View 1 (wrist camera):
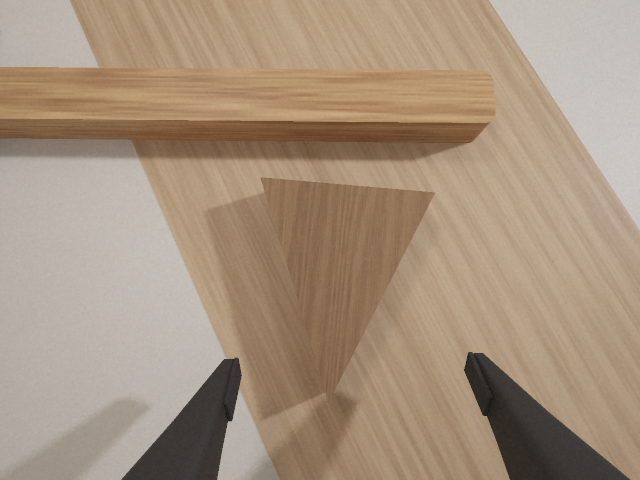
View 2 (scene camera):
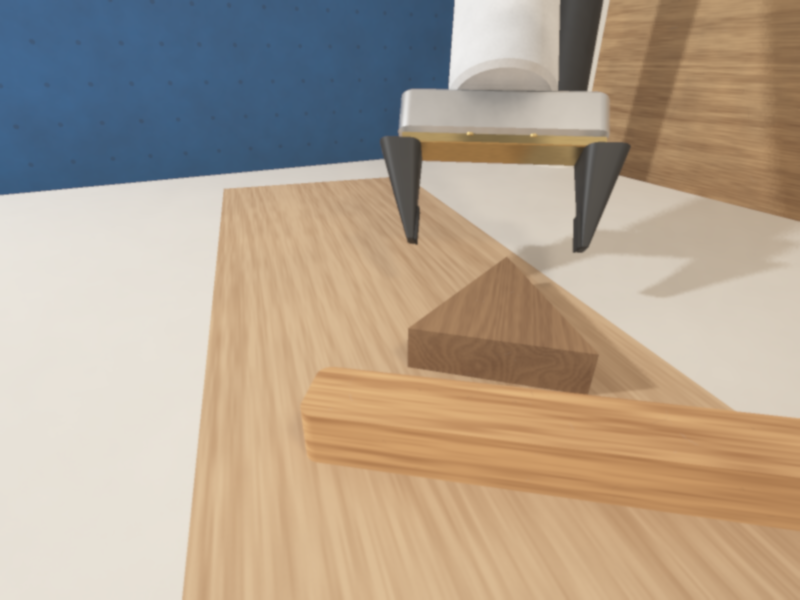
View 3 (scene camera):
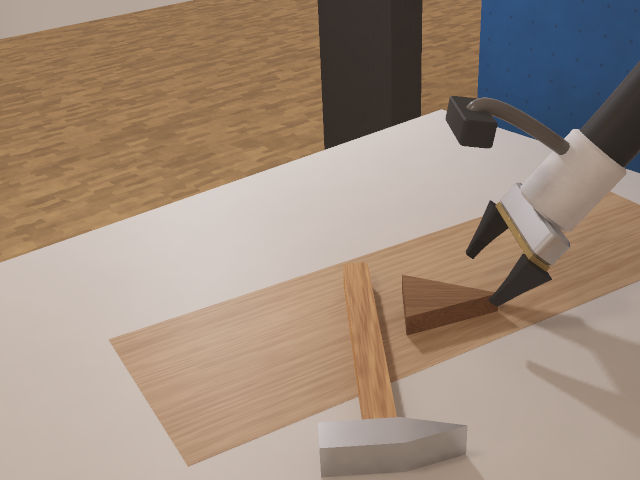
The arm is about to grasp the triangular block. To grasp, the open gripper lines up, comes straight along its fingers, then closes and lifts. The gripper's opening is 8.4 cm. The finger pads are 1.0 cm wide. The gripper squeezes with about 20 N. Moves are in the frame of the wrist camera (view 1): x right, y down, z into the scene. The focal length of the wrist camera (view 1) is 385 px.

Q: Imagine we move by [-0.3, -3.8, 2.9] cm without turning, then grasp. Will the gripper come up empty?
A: No.
